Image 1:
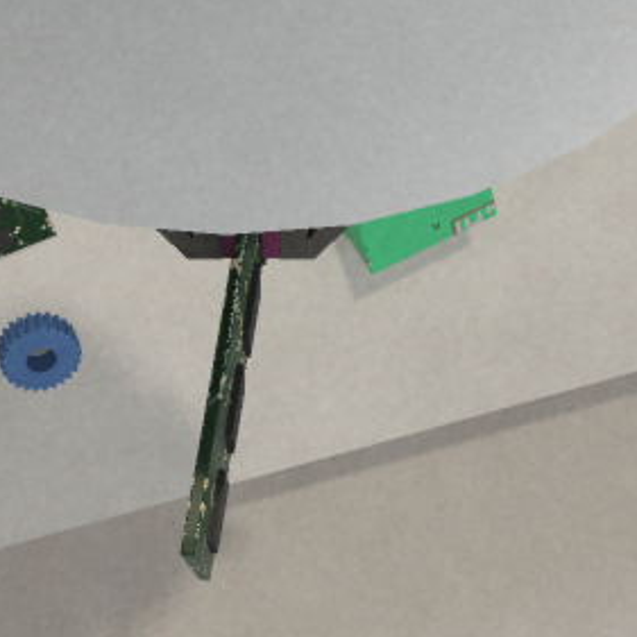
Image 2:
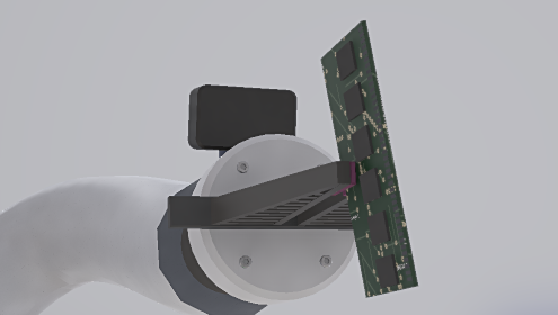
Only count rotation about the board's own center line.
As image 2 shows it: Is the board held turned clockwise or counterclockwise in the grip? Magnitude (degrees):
counterclockwise, 9°
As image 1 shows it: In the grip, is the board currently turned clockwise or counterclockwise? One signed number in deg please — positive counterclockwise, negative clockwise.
-9
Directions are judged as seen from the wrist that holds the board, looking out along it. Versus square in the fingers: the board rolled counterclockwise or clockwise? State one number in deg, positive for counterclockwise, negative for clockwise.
-9
